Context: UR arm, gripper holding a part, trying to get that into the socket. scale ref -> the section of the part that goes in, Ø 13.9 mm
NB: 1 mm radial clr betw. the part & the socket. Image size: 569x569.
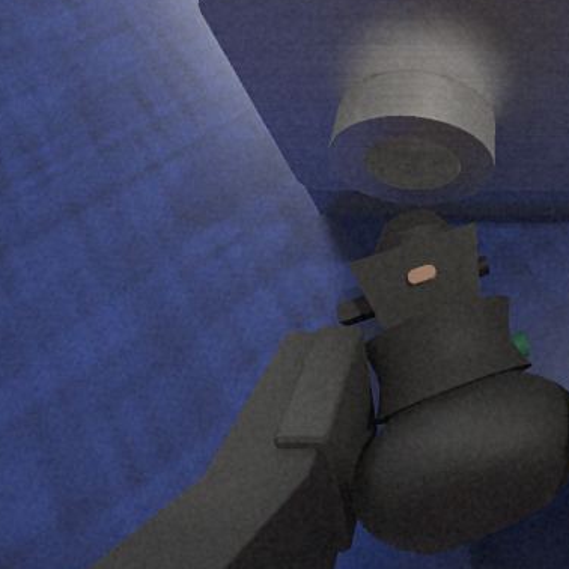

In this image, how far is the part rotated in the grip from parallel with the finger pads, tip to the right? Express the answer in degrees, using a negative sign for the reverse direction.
-19.2

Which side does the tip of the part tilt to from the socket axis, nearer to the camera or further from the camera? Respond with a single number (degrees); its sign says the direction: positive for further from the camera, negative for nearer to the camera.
-4.3

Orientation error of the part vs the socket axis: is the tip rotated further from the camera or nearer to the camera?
nearer

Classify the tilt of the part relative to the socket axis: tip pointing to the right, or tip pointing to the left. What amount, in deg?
left, 20.4 degrees

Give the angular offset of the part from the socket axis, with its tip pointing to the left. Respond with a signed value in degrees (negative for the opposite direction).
20.4

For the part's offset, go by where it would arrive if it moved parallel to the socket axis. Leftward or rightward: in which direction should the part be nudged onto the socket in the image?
Leftward

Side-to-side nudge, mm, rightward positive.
-0.6 mm

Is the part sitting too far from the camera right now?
Yes
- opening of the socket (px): [412, 165]
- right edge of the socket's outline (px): [460, 170]
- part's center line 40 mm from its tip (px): [480, 483]
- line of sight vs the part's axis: 69.3 degrees
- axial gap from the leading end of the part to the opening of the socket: 4.9 mm
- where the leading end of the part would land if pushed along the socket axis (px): [412, 196]
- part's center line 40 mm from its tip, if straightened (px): [375, 503]
